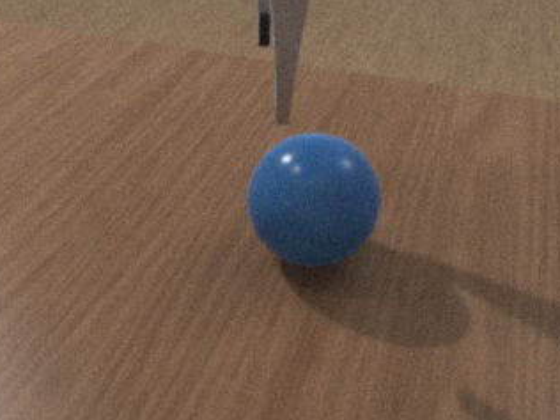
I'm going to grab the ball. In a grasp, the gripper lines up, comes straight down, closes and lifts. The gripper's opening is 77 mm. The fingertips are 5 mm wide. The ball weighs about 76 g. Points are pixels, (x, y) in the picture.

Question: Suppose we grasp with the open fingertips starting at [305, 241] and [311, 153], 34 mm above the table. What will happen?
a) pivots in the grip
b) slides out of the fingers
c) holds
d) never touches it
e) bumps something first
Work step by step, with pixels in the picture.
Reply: Way in: clear.
The fingers overlap it by 29 mm from their tips.
Width at the pads: 61 mm
Once gripped, the pads press on it about 10° from head-on.
Weight: about 76 g
Center of mass: [313, 200], 3 mm horizontally from the middle of where it's gripped
The pads can hold that.
Answer: c
